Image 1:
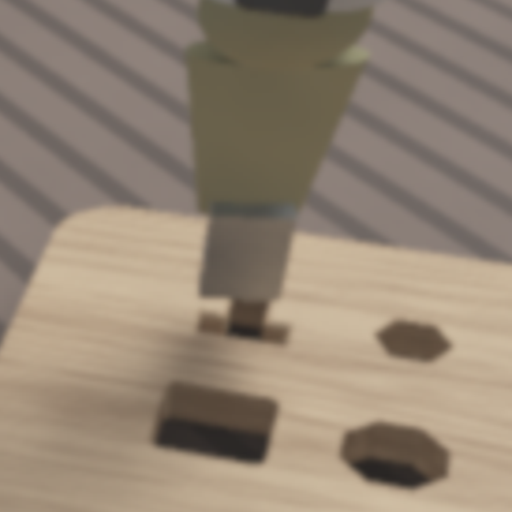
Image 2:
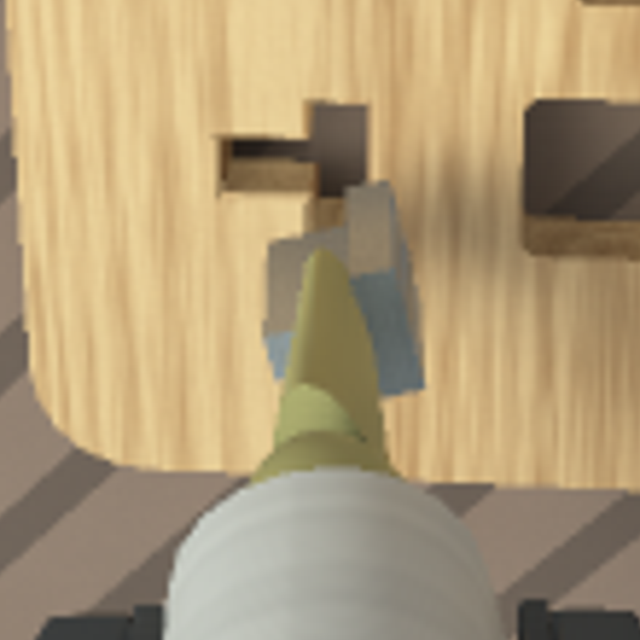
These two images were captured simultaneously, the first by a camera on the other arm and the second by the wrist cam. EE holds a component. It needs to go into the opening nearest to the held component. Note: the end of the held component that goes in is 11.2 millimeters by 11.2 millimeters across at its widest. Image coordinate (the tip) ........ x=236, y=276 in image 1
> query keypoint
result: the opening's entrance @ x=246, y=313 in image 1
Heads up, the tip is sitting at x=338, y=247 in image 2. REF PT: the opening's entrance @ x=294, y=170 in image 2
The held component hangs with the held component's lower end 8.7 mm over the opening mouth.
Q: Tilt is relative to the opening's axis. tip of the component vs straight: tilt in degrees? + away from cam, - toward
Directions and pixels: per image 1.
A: +5°
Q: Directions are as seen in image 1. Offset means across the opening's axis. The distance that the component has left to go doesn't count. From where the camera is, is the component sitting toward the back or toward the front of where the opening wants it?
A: front
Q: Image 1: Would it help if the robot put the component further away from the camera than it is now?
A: Yes
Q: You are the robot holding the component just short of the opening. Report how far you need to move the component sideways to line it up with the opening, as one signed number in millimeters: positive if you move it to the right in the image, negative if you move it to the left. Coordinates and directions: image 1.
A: +2 mm
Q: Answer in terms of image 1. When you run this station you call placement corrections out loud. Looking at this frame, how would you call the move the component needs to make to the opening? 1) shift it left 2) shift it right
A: 2
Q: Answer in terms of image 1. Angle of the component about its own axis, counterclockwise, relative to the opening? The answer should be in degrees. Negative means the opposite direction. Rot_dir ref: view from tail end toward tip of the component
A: 13
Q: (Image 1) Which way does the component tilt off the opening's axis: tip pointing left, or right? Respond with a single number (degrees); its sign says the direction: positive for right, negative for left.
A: -1
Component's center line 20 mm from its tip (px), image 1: x=258, y=154
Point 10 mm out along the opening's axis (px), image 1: x=256, y=254
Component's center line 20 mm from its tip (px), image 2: x=339, y=392
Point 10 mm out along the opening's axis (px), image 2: x=282, y=234
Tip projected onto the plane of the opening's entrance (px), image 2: x=346, y=191
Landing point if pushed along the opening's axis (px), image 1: x=228, y=327
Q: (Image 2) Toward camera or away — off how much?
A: 1 mm away from the camera.
